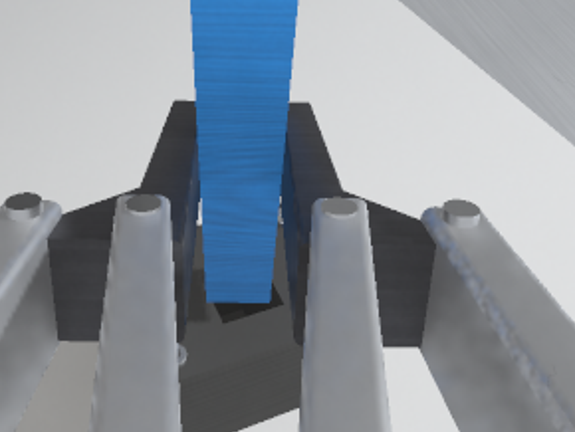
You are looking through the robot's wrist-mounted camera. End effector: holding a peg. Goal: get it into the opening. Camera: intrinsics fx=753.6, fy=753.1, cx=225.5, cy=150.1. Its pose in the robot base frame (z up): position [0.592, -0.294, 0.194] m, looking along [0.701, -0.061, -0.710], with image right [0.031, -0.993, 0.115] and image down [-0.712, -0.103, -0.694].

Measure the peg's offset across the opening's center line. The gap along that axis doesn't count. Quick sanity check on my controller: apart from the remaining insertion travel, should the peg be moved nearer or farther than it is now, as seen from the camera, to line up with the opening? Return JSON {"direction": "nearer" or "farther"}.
{"direction": "farther"}
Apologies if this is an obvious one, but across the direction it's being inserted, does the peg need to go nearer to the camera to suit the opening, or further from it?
further
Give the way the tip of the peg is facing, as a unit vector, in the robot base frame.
[0.12, -0.11, -0.99]
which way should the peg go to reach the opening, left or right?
right
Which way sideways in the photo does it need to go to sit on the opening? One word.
right
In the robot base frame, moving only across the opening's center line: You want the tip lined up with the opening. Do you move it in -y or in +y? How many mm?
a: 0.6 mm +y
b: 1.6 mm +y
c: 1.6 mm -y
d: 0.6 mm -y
c
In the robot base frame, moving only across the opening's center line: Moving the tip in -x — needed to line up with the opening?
No
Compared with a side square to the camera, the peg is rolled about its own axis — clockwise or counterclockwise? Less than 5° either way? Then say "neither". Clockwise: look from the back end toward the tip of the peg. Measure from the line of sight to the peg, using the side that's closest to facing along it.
neither
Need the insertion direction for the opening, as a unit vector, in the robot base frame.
[0.00, 0.00, -1.00]
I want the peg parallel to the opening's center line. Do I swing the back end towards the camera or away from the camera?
Away
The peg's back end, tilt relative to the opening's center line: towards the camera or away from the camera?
Towards
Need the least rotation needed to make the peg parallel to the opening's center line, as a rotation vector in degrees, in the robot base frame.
[7, 7, 0]
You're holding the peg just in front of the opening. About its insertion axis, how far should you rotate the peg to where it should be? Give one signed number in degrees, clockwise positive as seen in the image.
-24°
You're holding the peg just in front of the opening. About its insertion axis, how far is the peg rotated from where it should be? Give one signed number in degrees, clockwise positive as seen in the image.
+24°
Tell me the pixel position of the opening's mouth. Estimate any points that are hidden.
[240, 286]
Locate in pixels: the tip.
[238, 274]
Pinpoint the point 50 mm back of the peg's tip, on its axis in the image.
[241, 139]
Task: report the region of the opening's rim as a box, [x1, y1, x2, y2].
[197, 252, 284, 324]
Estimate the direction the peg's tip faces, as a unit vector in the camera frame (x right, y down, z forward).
[0.00, 0.61, 0.79]
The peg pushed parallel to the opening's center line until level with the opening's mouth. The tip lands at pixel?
[233, 297]
